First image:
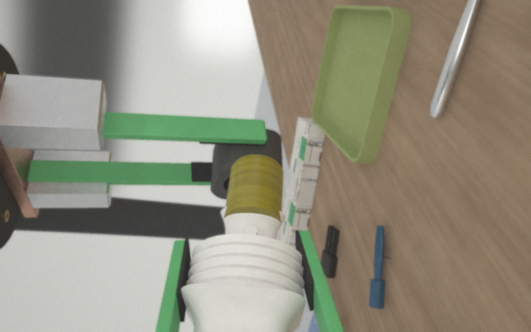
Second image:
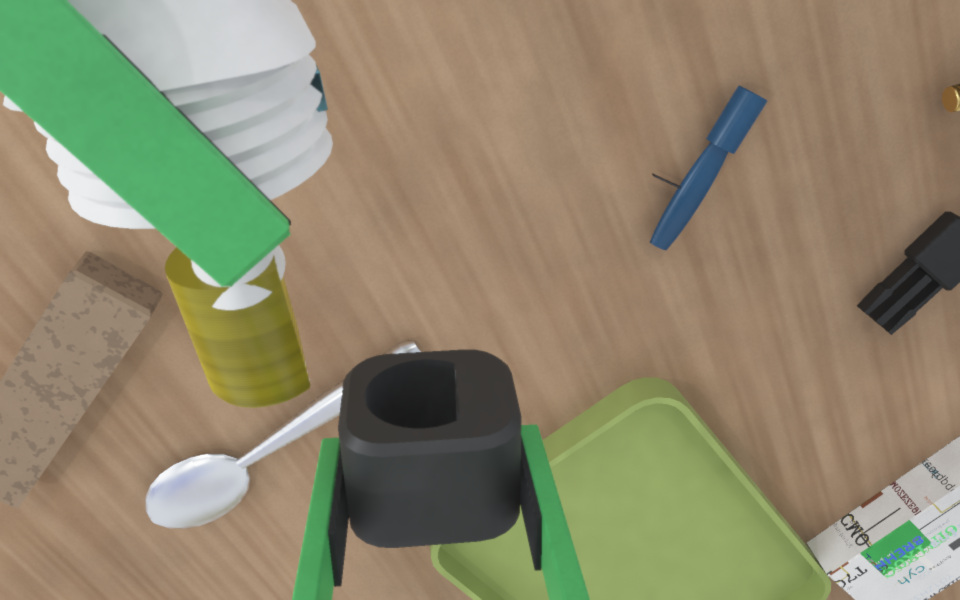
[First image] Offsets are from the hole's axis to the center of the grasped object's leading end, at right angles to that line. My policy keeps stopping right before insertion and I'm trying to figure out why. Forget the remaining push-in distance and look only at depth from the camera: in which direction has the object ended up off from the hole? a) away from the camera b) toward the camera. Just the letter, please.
b

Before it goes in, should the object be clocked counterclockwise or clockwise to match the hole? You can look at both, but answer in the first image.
clockwise

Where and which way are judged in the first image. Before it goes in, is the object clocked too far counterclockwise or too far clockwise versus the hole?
counterclockwise

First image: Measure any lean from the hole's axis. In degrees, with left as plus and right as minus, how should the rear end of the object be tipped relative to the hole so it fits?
-5°

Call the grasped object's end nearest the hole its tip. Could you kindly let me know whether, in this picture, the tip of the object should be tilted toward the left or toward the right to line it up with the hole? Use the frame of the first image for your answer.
The tip should be tilted toward the left.

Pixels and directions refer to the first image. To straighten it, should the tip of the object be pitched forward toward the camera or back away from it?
The tip should be pitched forward toward the camera.

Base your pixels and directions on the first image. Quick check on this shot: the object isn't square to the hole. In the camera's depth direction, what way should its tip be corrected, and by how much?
Toward the camera, 6°

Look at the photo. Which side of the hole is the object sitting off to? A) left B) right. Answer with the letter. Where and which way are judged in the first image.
B
